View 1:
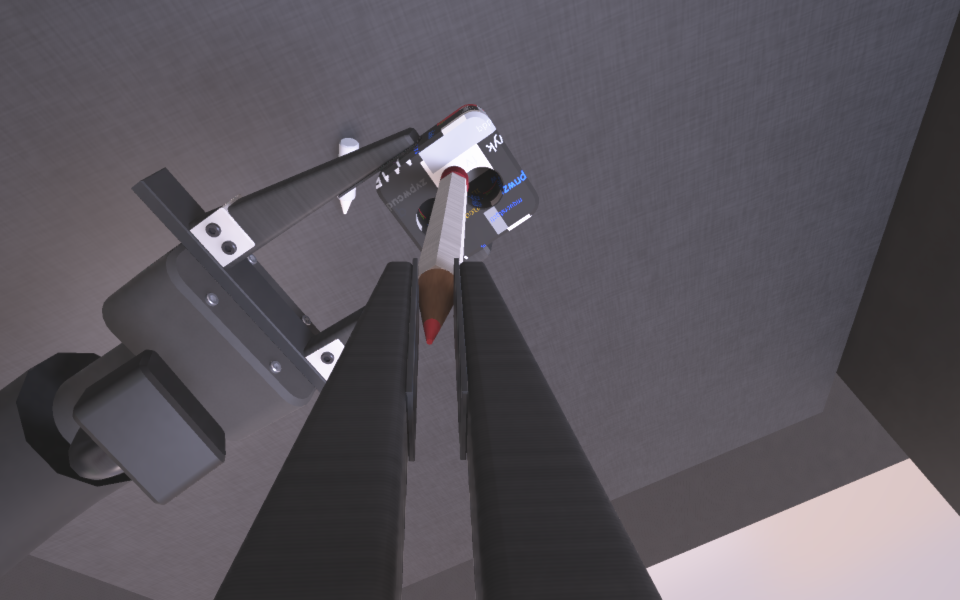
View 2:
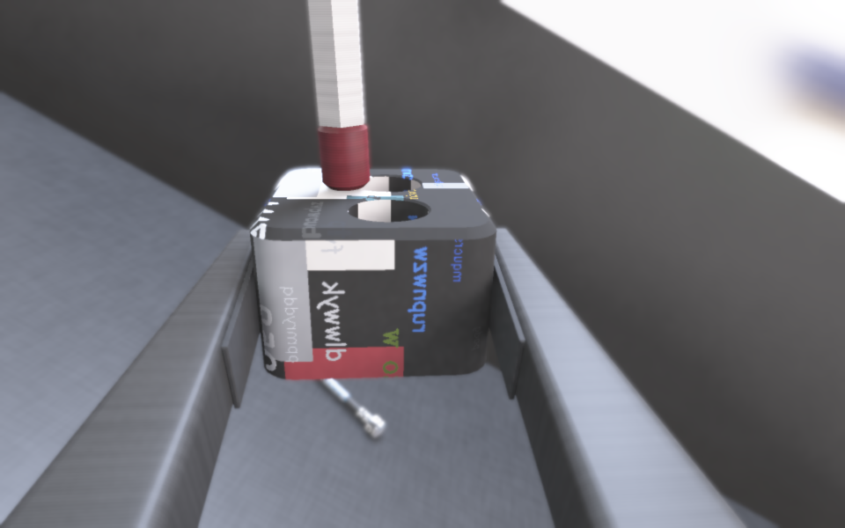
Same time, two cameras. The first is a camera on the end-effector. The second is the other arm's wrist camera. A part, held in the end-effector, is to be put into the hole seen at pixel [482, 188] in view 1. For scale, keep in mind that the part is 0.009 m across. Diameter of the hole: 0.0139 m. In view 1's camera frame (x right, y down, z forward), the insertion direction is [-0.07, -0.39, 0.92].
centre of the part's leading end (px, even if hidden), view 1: [454, 179]
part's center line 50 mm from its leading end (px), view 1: [448, 219]
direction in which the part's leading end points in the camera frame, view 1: [-0.01, -0.38, 0.92]
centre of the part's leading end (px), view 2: [346, 185]
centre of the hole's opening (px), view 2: [386, 182]
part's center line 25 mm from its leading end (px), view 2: [336, 44]
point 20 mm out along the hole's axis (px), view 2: [386, 78]
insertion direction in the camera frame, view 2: [-0.02, 0.92, 0.38]
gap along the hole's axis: 0.9 mm
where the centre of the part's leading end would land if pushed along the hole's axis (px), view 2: [346, 190]
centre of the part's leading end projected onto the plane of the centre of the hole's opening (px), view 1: [454, 178]

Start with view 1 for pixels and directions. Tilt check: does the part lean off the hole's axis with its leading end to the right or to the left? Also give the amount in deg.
right, 4°

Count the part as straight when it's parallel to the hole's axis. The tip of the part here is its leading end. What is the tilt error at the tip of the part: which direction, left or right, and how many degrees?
Right, 4°

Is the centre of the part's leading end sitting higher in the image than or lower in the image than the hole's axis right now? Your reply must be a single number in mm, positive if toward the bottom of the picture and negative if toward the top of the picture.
-3.2

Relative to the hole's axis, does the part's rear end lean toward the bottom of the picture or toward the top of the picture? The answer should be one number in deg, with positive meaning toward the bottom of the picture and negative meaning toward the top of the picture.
0

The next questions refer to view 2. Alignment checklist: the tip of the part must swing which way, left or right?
left

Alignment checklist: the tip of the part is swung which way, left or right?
right

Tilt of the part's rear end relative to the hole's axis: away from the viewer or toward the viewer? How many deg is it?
toward, 3°

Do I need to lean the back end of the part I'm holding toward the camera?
No.
